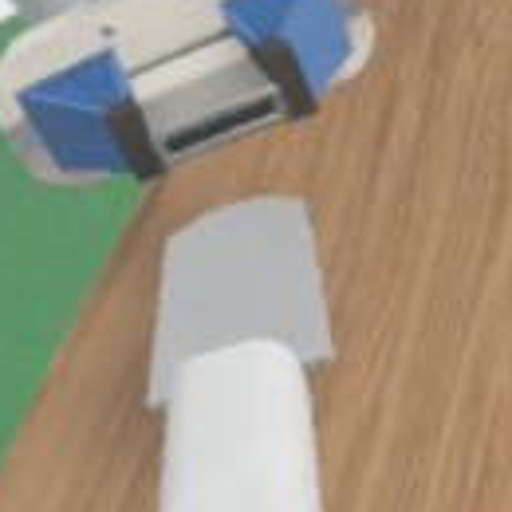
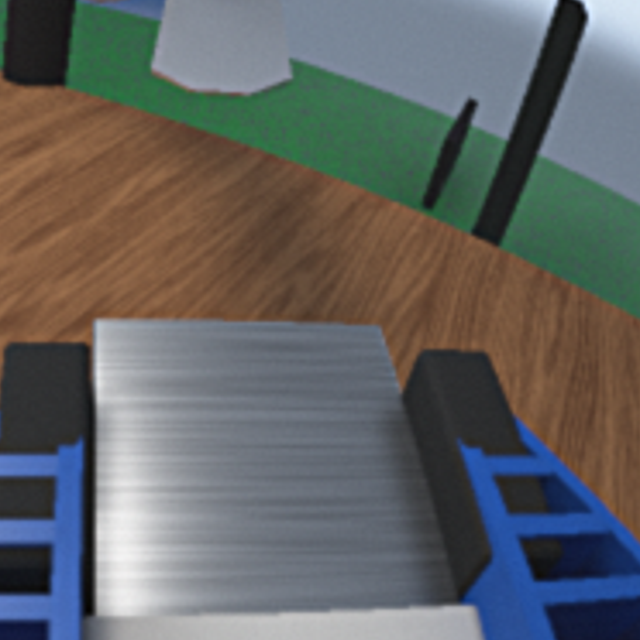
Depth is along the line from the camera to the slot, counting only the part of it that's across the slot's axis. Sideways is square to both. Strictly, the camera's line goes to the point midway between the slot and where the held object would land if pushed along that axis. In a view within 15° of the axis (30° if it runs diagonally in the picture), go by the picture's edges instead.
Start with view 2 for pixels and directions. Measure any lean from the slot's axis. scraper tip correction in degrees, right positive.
8

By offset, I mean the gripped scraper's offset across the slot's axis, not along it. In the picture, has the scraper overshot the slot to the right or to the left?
It has overshot to the right.

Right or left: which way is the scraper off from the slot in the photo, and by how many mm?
Right, 5.8 mm

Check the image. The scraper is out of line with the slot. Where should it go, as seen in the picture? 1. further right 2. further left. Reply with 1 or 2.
2

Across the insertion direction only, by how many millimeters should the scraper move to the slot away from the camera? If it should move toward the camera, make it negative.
+2.1 mm

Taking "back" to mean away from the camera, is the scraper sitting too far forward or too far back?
too far forward

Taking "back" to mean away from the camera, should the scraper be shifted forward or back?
back
